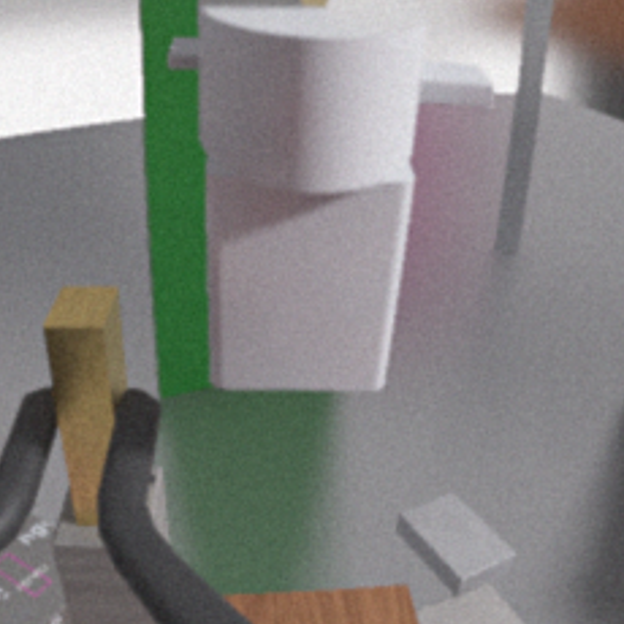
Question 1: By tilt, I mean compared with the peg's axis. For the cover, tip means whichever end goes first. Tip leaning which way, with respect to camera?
Away from the camera.
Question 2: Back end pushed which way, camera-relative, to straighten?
Away from the camera.
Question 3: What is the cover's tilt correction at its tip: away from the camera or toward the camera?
The tip needs 7° toward the camera.
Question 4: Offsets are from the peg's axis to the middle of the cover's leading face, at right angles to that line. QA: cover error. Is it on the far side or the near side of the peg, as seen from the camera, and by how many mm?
Near side, 11.4 mm
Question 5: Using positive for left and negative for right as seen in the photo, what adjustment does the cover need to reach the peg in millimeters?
+23.6 mm
